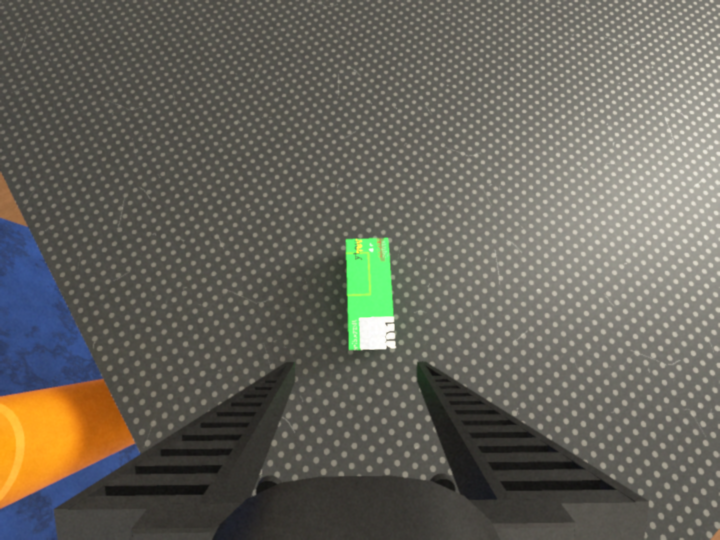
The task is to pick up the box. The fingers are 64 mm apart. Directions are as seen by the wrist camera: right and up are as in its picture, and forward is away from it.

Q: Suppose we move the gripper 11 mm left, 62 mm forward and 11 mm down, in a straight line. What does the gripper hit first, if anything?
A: Nothing

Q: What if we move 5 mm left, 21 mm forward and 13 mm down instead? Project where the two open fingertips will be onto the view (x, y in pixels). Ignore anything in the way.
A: (294, 379) and (400, 379)

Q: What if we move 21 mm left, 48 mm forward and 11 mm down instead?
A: (281, 361) and (372, 361)

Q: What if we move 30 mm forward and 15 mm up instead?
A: (306, 329) and (406, 328)

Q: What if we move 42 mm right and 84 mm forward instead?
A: (369, 333) and (445, 333)
